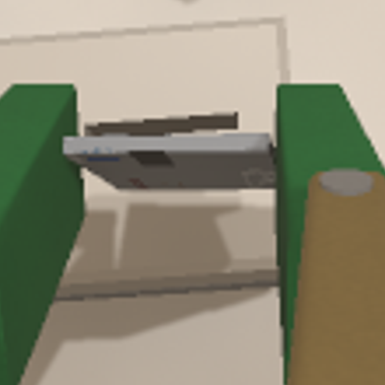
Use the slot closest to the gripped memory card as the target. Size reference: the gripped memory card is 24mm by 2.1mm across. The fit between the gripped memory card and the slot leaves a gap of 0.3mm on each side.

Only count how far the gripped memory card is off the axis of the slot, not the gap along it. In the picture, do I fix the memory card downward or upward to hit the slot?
Fix it upward in the picture.

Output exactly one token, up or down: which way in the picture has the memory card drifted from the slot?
down

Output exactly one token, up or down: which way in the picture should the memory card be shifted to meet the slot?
up

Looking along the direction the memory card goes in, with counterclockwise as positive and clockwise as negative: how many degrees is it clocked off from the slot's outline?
-4.3°

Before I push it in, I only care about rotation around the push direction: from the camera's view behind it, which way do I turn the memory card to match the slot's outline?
Counterclockwise

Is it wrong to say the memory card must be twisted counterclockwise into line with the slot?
No

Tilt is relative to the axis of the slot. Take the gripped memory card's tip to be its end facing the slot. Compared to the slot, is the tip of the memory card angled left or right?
Right.

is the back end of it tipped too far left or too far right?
left

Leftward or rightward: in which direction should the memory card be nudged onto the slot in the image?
Leftward
